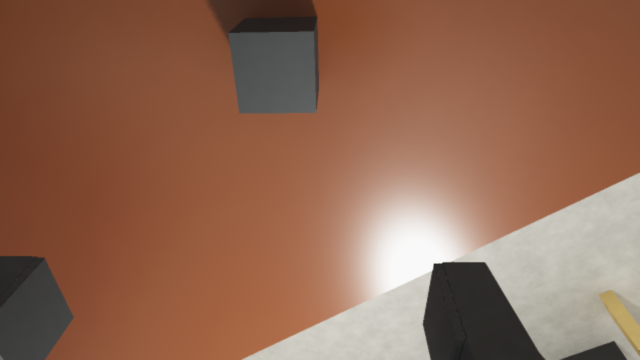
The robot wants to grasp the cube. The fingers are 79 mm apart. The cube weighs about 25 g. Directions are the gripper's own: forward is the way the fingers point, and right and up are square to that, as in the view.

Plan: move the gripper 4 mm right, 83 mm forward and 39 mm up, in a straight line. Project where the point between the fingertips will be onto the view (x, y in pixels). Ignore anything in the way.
[289, 24]

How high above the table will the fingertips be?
34 mm

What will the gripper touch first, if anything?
Nothing
